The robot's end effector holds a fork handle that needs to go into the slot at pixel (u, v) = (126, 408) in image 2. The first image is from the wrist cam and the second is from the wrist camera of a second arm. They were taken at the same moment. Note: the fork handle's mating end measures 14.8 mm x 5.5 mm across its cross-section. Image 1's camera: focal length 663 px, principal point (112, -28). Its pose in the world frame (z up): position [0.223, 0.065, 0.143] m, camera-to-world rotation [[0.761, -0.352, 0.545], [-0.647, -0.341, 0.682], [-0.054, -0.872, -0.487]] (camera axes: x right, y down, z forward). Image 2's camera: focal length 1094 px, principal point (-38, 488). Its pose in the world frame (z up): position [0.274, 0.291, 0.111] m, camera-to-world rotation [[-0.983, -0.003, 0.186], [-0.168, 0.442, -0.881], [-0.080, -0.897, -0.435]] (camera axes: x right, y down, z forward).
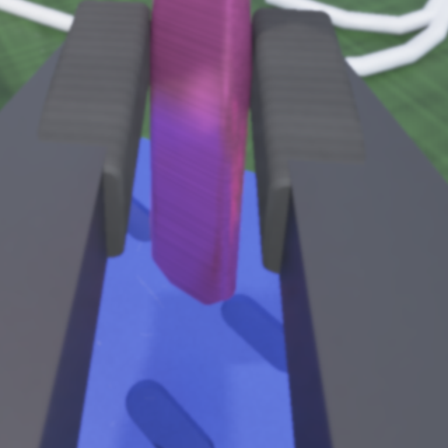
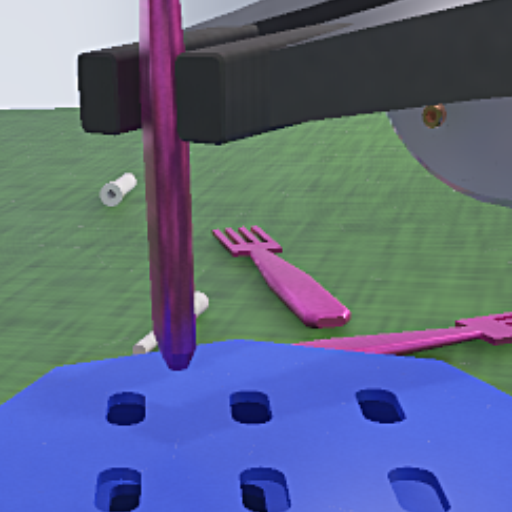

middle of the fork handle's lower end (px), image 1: (192, 286)
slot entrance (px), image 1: (262, 331)
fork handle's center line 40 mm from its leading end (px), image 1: (198, 81)
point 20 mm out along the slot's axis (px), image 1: (270, 251)
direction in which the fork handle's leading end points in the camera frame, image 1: [0.03, 0.89, 0.45]
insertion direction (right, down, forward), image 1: [0.05, 0.87, 0.49]
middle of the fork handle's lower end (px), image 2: (175, 361)
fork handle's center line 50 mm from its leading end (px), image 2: (161, 48)
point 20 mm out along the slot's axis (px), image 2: (124, 301)
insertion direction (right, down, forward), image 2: [0.08, 0.90, 0.43]
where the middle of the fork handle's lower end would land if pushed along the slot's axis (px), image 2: (174, 425)
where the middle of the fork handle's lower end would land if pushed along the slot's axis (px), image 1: (191, 331)
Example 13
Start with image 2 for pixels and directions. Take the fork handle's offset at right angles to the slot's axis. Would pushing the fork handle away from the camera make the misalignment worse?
No
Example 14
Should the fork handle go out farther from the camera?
Yes
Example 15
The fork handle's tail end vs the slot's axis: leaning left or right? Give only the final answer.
left
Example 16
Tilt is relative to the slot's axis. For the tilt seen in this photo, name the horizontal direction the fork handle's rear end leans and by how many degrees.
Left, 3°
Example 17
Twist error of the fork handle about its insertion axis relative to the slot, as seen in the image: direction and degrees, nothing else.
counterclockwise 11°
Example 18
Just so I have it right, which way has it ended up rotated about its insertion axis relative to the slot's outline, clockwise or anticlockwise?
Anticlockwise
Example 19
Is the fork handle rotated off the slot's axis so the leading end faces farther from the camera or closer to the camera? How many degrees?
farther, 1°
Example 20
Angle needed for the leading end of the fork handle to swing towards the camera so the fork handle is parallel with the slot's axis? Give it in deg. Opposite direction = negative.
1
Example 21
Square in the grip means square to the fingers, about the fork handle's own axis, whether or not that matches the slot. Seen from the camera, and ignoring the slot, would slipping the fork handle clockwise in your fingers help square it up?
No
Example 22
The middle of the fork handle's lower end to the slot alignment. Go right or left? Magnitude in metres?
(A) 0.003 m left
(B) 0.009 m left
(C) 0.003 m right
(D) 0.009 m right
B
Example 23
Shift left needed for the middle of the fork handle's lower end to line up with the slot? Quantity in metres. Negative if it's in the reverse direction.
0.009
